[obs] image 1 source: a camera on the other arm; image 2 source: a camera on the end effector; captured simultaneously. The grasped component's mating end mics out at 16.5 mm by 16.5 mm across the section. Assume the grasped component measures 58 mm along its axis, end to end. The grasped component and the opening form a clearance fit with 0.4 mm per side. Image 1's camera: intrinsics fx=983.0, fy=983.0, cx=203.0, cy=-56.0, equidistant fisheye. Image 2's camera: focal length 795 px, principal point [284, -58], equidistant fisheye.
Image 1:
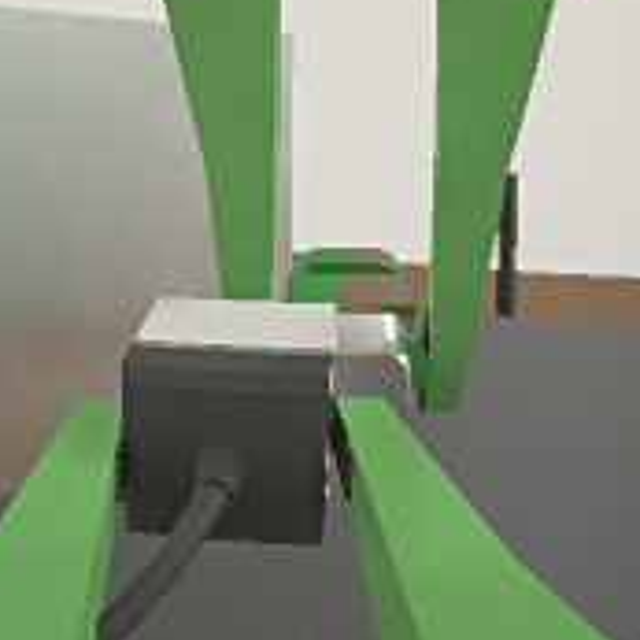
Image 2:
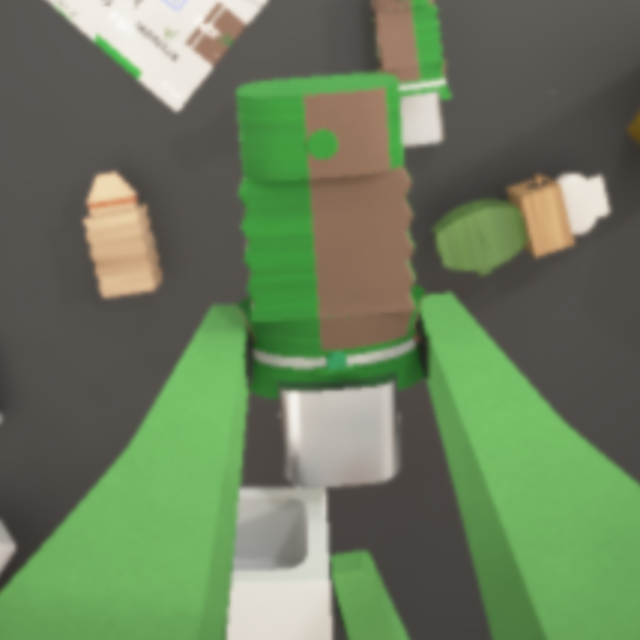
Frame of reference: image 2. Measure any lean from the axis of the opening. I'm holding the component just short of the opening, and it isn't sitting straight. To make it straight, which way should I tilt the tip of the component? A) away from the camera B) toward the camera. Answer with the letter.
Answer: A
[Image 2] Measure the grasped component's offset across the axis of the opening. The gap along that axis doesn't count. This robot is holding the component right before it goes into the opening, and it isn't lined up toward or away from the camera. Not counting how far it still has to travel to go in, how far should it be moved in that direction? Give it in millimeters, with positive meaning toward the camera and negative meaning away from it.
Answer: +7.2 mm
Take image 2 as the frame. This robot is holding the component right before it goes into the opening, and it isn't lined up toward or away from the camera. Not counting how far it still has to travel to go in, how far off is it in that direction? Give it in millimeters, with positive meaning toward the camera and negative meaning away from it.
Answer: -7.2 mm
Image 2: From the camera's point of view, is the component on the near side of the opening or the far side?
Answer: The far side.
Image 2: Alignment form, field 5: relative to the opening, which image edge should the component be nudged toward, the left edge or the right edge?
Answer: Left edge
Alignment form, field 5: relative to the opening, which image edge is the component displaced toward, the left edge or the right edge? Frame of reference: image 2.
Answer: Right edge
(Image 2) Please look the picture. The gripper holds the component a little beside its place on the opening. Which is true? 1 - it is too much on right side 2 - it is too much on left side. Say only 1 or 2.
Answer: 1
